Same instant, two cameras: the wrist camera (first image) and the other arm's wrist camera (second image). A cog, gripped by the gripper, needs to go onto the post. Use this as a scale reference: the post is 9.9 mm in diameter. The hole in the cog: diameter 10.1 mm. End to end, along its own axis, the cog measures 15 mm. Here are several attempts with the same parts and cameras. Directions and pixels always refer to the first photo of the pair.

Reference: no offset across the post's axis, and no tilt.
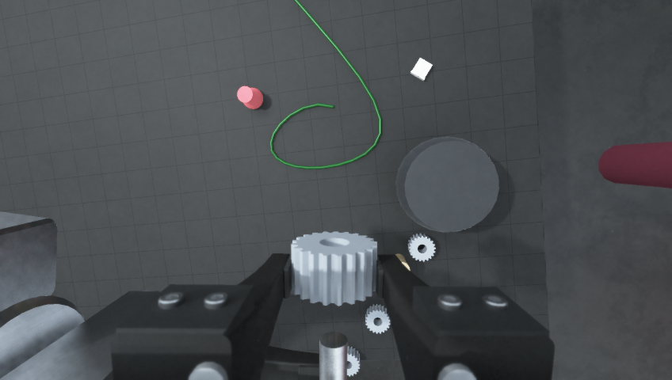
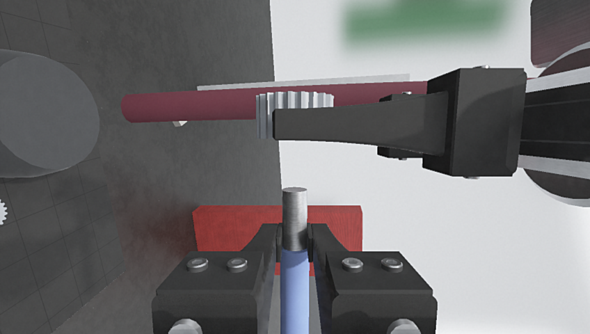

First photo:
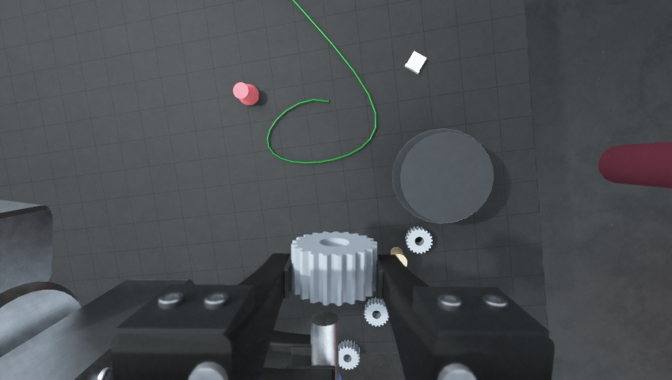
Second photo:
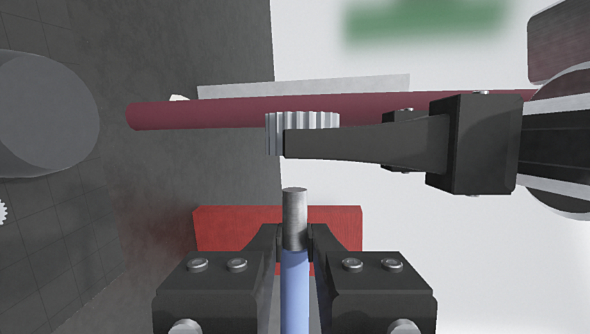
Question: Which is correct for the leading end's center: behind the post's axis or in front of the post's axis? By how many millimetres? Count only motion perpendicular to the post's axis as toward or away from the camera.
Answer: 3 mm in front

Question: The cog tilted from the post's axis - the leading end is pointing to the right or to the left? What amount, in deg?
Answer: 1° left
